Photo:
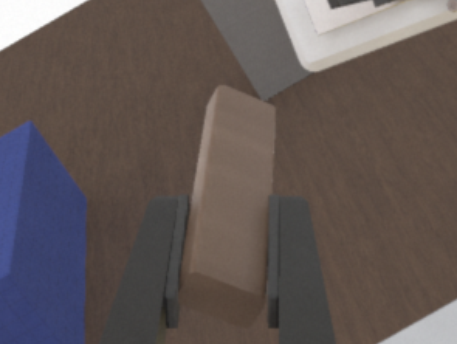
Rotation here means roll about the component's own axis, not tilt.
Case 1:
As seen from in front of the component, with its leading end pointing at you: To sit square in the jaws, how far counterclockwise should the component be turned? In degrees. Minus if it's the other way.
-25.7
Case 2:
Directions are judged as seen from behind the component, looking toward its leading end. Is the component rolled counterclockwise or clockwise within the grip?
clockwise
